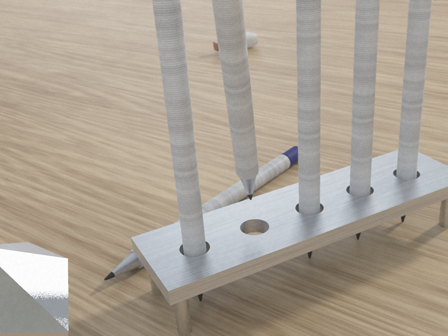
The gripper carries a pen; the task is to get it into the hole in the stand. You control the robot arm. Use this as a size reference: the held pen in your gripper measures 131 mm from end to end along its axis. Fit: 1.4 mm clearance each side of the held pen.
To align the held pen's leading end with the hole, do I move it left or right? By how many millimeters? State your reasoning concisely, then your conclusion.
Lower end at (250, 199), hole at (254, 226)
Gap along the axis ≈ 9.3 mm
Pushed straight in, it lands at (251, 220)
Its miss has a component of 2.3 px left
Scale that way ≈ 2.74 px/mm
Offset = 2.3 / 2.74 = 0.8 mm
=> Right, 0.8 mm

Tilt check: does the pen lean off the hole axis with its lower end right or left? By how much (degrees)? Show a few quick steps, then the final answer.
Lower end at (250, 199)
50 mm back along its center line: (238, 93)
If it were straight, that would be at (242, 65)
The difference has a component of 5.9 px left
At about 3.23 px/mm, that's 5.9 / 3.23 = 1.8 mm
Its rear end leans asin(1.8 / 50) = 2° that way, so its lower end points right
=> Right, 2°

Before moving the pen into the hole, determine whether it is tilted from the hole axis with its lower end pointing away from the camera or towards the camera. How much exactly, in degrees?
Away, 21°

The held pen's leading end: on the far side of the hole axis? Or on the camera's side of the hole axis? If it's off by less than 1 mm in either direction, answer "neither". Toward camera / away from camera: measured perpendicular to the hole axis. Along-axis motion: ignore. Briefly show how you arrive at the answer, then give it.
Lower end at (250, 199), hole at (254, 226)
Gap along the axis ≈ 9.3 mm
Pushed straight in, it lands at (251, 220)
Its miss has a component of 6.2 px away from the camera
Scale that way ≈ 1.48 px/mm
Offset = 6.2 / 1.48 = 4.2 mm
=> Far side

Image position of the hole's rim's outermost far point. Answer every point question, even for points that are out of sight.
(254, 219)

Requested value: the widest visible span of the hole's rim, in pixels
29 px

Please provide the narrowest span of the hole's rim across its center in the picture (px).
16 px

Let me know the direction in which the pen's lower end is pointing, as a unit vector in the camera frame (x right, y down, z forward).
[0.11, 0.67, 0.74]

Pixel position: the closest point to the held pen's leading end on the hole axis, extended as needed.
(253, 204)
